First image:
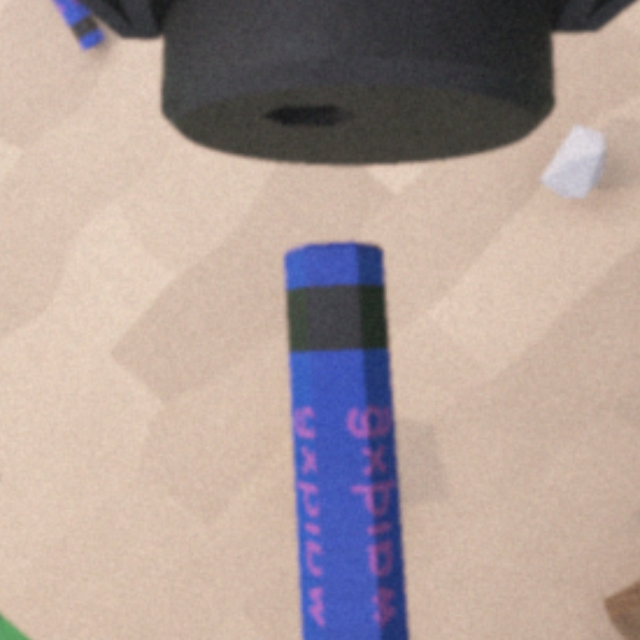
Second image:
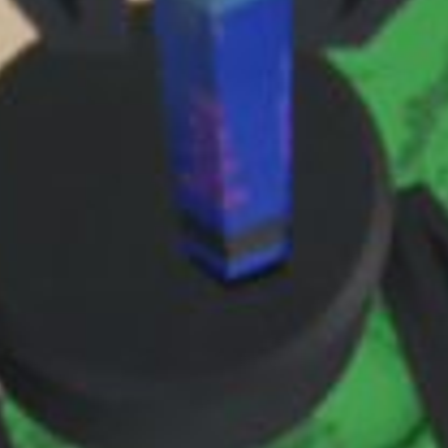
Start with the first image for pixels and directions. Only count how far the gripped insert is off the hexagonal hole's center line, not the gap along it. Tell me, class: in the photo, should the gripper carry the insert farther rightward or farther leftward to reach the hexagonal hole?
It should carry it farther leftward.

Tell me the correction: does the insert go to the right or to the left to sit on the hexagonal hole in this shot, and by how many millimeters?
To the left, 2 millimeters

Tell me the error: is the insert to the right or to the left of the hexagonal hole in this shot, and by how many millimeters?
To the right, 2 millimeters

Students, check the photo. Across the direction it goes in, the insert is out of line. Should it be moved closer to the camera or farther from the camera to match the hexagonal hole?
Farther

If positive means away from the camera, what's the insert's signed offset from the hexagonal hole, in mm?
-4 mm

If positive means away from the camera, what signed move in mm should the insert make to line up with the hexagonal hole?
+4 mm

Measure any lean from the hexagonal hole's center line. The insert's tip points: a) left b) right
a

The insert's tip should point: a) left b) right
b
